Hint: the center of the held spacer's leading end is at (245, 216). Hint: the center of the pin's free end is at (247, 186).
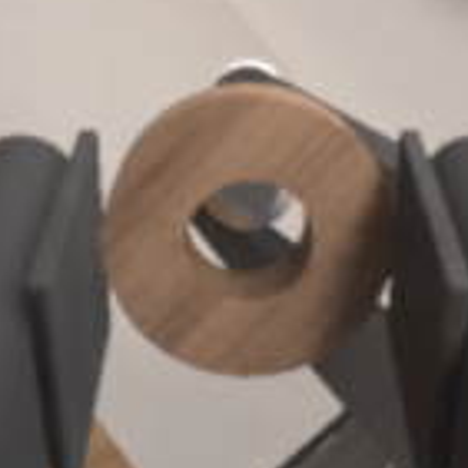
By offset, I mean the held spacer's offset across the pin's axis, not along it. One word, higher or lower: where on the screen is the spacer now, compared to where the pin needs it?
lower
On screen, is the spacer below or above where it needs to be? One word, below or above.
below
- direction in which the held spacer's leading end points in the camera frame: [-0.04, -0.02, 1.00]
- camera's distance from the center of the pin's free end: 11.5 cm
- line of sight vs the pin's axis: 12.8°
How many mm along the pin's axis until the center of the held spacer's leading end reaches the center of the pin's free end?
Unclear when looking along the axis: roughly 0 to 9 mm. A side view would help.
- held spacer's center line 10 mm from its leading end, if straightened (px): (245, 241)
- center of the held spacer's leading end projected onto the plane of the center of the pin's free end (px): (246, 212)
